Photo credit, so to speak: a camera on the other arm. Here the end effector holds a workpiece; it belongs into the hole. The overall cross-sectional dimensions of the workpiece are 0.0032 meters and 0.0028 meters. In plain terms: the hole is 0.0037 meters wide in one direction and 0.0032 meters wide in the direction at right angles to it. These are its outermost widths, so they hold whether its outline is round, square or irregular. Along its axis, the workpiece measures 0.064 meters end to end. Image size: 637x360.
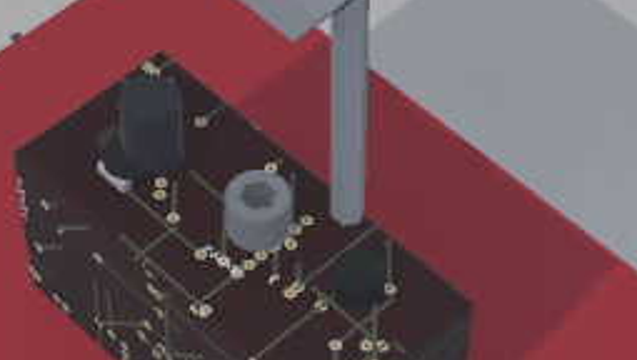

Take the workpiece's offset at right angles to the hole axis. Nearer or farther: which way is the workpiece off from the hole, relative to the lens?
Nearer
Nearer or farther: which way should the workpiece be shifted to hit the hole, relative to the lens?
Farther
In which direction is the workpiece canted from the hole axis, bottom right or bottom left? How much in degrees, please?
1.3° right
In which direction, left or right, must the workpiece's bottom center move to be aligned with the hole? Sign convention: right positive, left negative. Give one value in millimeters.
-8
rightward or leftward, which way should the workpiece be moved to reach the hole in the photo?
leftward
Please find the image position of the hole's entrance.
(258, 195)
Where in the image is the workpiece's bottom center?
(347, 213)
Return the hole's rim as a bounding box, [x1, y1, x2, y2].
[240, 181, 276, 209]
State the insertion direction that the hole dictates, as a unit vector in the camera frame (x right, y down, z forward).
[0.01, 0.63, 0.77]
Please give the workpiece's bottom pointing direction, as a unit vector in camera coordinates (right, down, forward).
[0.04, 0.63, 0.78]
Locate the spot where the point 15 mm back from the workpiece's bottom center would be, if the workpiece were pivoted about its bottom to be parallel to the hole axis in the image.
(352, 106)
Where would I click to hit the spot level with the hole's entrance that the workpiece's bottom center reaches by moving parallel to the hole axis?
(345, 251)
